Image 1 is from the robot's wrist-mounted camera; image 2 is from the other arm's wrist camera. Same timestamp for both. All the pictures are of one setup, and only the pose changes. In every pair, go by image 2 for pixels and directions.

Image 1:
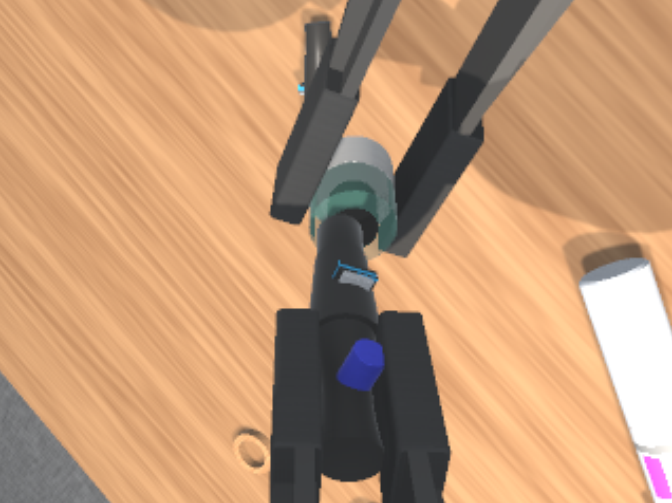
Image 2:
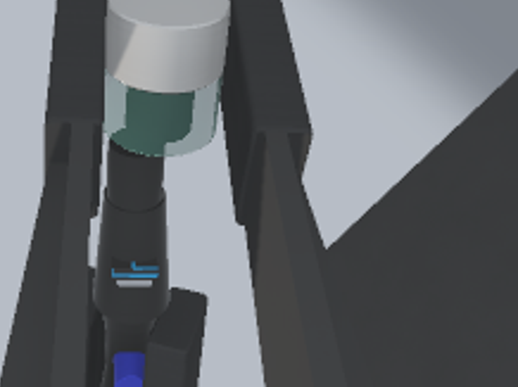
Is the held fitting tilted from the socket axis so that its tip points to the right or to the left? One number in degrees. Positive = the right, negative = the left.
-1.6
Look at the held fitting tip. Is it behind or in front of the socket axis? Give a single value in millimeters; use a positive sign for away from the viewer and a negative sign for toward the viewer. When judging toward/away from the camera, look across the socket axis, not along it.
-0.7
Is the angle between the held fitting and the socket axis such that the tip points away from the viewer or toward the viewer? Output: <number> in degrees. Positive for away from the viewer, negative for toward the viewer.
0.4
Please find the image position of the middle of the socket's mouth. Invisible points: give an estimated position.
[157, 124]
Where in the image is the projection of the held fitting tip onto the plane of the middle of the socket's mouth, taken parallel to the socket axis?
[137, 125]

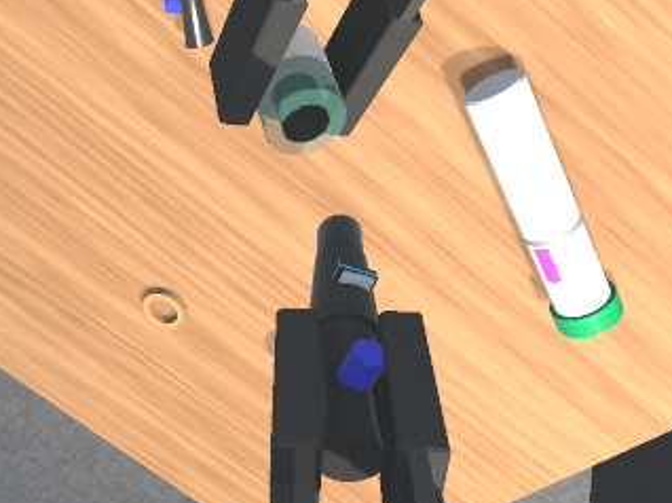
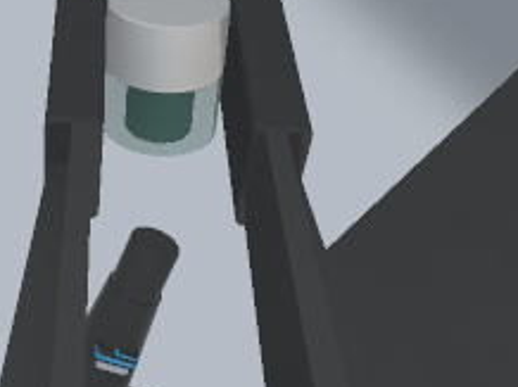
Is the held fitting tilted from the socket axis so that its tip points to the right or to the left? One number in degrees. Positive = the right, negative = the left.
17.2
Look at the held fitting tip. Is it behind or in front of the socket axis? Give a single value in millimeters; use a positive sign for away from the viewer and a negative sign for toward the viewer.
4.5
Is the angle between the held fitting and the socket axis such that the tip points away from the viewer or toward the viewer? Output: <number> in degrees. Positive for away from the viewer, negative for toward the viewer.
10.6
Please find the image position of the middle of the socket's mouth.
[157, 124]
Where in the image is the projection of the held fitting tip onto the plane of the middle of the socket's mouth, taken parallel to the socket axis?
[167, 111]

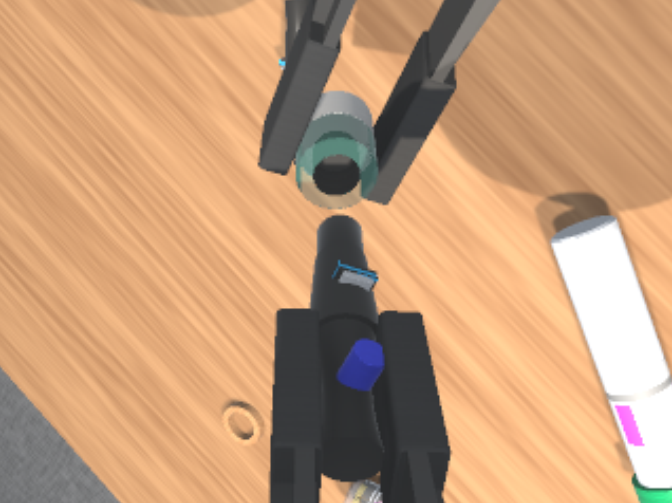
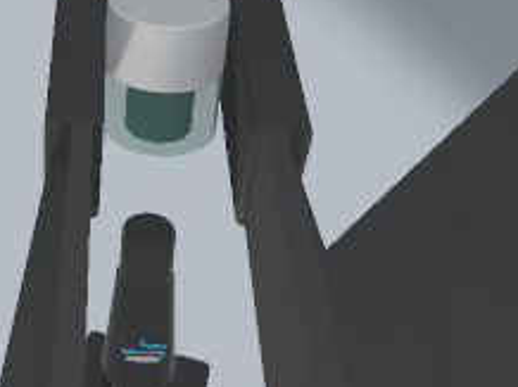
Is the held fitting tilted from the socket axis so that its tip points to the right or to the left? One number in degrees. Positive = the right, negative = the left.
0.0
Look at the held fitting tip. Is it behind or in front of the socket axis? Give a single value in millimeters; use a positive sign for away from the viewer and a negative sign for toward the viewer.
0.0
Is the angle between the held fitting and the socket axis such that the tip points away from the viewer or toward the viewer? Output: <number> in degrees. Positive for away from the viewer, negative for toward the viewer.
0.0
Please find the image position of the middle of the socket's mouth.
[157, 124]
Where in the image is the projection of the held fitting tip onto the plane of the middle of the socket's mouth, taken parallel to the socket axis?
[157, 124]

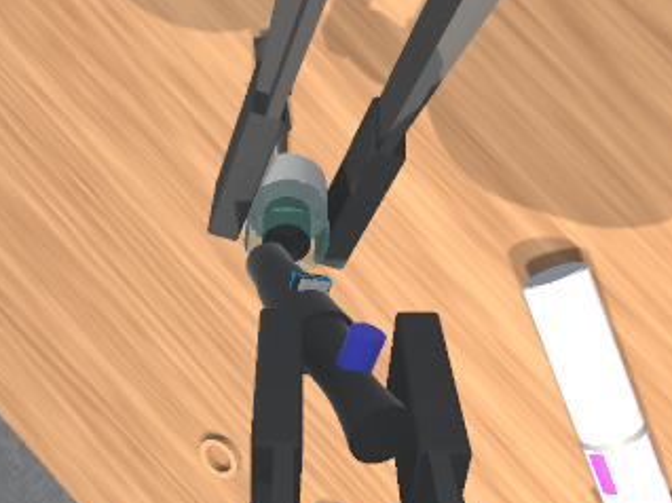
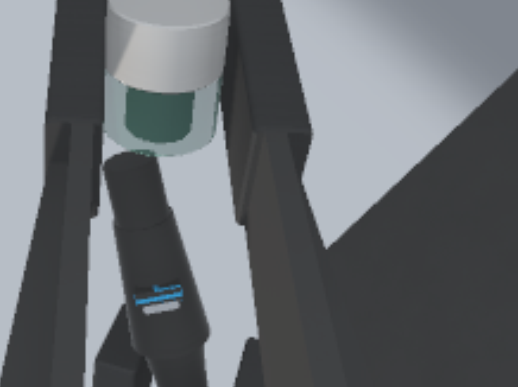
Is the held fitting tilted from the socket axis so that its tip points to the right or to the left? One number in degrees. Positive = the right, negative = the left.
-16.4
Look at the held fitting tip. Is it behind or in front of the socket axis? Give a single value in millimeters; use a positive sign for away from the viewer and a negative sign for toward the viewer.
0.1
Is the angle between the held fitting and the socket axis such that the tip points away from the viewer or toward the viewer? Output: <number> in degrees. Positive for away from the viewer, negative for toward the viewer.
14.5
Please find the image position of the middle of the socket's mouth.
[157, 124]
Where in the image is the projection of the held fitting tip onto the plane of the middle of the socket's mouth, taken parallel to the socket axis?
[131, 122]
